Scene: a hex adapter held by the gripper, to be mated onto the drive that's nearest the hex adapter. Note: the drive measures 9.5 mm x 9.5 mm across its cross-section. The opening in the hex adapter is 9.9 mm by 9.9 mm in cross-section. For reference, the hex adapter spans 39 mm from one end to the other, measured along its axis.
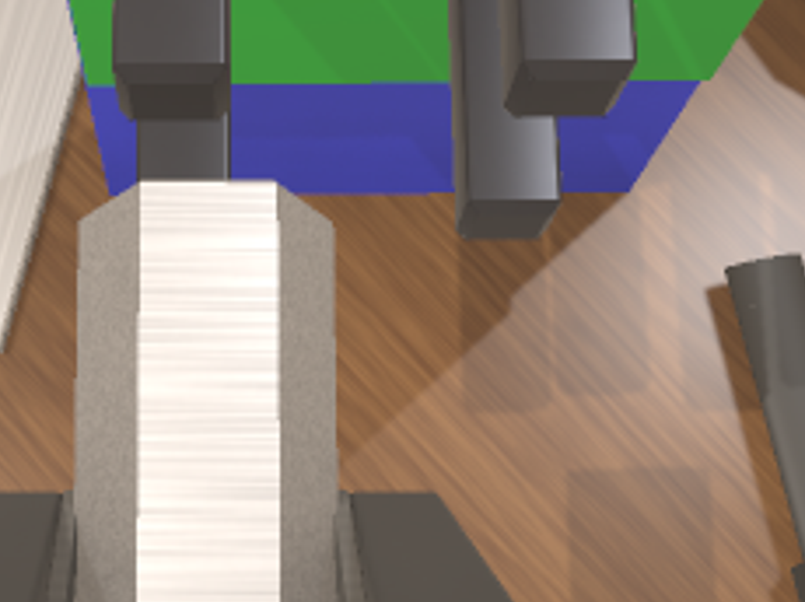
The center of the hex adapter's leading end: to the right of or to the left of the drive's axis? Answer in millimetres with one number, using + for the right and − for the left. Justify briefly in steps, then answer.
Leading end at (206, 218), drive at (172, 102)
Gap along the axis ≈ 11.3 mm
Pushed straight on, it lands at (206, 88)
Its miss has a component of 33.8 px to the right
Scale that way ≈ 12.09 px/mm
Offset = 33.8 / 12.09 = 2.8 mm
=> 2.8

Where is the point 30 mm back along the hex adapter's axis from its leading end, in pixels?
(206, 591)

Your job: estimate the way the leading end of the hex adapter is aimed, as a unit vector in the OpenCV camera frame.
[0.00, -0.98, 0.19]

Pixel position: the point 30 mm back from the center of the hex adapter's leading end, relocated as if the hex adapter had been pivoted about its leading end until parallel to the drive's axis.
(206, 590)

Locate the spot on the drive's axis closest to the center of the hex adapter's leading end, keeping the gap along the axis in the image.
(171, 230)
